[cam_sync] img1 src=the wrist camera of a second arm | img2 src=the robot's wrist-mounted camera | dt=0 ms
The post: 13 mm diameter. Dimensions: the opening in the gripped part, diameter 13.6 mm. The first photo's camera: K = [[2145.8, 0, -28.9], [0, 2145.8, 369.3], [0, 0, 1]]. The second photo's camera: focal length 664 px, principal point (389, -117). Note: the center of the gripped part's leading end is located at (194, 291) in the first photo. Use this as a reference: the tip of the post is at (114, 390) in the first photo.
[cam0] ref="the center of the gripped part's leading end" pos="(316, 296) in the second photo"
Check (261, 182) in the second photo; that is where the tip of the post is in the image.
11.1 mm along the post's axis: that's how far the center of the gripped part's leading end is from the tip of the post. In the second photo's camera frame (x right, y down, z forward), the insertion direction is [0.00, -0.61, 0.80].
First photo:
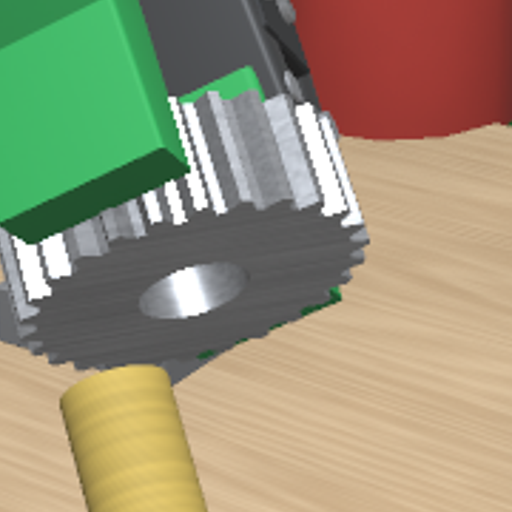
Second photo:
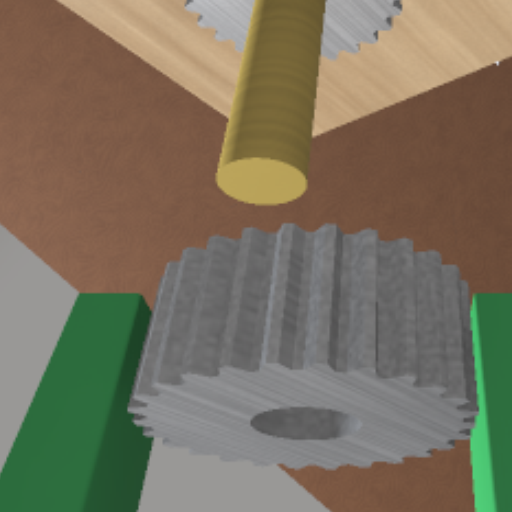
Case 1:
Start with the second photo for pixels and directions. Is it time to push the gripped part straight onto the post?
Not yet. Move the gripped part 9.5 mm to the left and 8.8 mm nearer to the camera. Then push it straight on.
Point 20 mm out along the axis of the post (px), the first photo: (71, 239)
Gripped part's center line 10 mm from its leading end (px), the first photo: (172, 218)
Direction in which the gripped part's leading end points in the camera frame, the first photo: [0.22, 0.89, -0.39]
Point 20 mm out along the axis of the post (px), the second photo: (236, 342)
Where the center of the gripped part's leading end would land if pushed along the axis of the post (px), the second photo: (322, 216)
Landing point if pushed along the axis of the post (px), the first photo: (219, 375)
